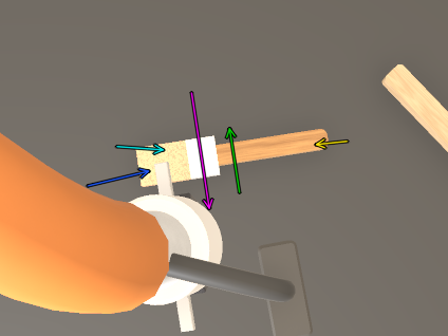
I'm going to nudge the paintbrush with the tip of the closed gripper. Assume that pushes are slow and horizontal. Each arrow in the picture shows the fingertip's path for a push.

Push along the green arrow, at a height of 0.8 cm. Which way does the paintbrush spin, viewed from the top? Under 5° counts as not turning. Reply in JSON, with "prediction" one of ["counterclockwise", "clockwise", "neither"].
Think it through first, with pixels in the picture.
The push goes from (239, 192) to (229, 128).
In the picture, it goes mostly up.
The center of mass is at (220, 155).
The push's line passes right of the center of mass.
Pushing up, right of the center of mass, turns it counterclockwise.
Answer: {"prediction": "counterclockwise"}
